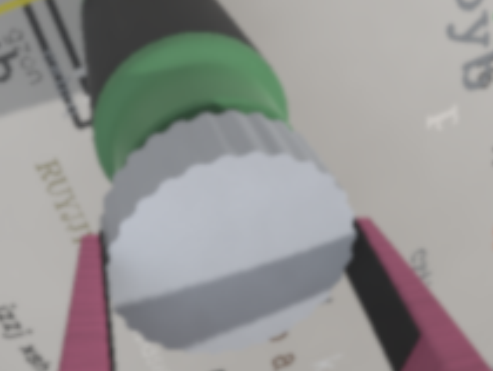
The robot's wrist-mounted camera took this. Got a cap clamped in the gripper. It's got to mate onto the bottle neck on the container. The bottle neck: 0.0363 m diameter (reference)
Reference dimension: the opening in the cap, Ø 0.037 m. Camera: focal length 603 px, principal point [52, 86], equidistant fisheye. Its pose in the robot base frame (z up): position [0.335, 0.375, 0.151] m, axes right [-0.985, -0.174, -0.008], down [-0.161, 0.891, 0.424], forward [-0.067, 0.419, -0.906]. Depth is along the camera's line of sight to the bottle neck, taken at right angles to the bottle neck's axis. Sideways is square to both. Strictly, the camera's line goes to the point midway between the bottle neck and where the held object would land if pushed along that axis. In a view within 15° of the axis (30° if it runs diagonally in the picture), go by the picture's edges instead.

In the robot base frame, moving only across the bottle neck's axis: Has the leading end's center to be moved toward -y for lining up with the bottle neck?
Yes
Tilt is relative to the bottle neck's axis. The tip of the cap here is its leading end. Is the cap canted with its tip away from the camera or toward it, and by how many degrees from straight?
Tip away from the camera, 2°
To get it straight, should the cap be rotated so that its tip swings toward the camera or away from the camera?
Toward the camera
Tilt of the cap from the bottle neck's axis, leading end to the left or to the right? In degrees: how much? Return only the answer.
1° left
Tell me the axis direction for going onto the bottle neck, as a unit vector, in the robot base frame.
[0.00, 0.00, -1.00]
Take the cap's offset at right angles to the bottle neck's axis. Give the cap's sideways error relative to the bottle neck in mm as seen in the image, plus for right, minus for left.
-1.6 mm
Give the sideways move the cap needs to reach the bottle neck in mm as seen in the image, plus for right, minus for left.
+1.6 mm
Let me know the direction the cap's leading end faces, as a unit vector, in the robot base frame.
[-0.01, 0.04, -1.00]
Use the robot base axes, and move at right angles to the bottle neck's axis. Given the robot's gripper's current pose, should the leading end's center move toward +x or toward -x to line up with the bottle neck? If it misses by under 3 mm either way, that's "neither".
neither
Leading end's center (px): [216, 217]
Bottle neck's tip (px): [214, 185]
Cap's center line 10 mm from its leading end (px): [229, 251]
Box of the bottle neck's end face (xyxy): [124, 102, 300, 254]
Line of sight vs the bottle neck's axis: 37°
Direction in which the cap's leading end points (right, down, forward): [0.01, -0.39, 0.92]
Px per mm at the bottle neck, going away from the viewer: 4.2
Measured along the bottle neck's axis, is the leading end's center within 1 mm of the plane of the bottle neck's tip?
No
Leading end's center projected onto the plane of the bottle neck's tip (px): [206, 189]
